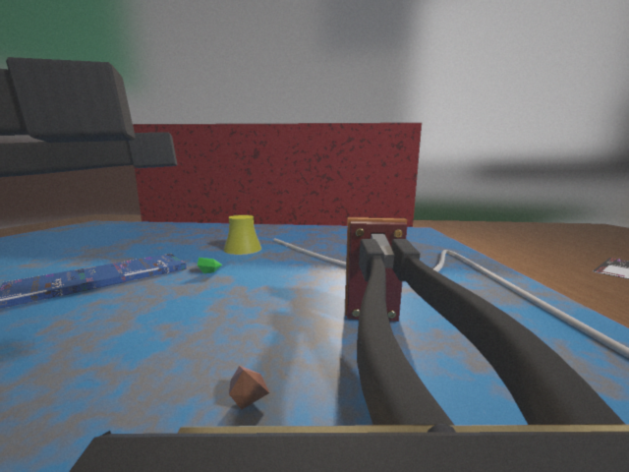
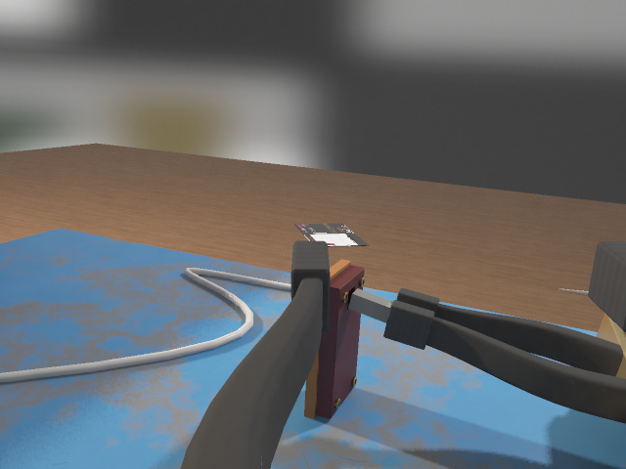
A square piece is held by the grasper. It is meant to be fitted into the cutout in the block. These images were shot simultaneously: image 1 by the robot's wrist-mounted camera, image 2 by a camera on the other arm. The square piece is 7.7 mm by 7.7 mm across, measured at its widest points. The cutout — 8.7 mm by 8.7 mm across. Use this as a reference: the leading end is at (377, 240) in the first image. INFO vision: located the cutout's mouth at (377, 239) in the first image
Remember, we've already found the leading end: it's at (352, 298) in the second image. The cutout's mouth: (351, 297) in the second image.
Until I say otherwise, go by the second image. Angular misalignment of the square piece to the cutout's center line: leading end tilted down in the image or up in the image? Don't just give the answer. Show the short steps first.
Leading end at (352, 298)
10 mm back along its center line: (373, 306)
If it were straight, that would be at (373, 302)
The difference has a component of 3.5 px down in the image
At about 2.22 px/mm, that's 3.5 / 2.22 = 1.6 mm
Its tail end leans asin(1.6 / 10) = 9° that way, so its leading end points up in the image
So: up
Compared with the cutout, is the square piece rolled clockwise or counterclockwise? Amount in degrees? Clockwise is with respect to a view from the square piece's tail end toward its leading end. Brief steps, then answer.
Across its leading end, its midline runs from (351, 305) to (354, 290)
Matched to the cutout, that would run from (351, 305) to (354, 290)
So it's rolled about 0°
So: 0°
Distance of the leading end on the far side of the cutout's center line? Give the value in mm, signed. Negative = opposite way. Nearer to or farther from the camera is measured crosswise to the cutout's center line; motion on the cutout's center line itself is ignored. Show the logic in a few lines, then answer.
The second image: leading end at (352, 298), cutout at (351, 297)
The first image: leading end at (377, 240), cutout at (377, 239)
Let g be the gap along the axis, d the offset away from the second image's camera, and s the offset downward in the second image
s ≈ 0.1 mm
In the second image it looks 0.8 mm out along the axis: 0.95 g + 0.3 d = 0.8
In the first image it looks 0.1 mm out along the axis: 0.27 g + 0.82 d + 0.51 s = 0.1
Solving: g = 0.9 mm, d = -0.2 mm
So: -0.2
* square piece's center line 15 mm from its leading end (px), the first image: (381, 250)
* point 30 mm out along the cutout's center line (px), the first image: (386, 253)
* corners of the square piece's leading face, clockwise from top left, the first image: (371, 234), (384, 234), (383, 245), (370, 245)
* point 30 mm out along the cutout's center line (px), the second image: (415, 311)
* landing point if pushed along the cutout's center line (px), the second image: (351, 298)
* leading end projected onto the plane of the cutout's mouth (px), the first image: (377, 239)
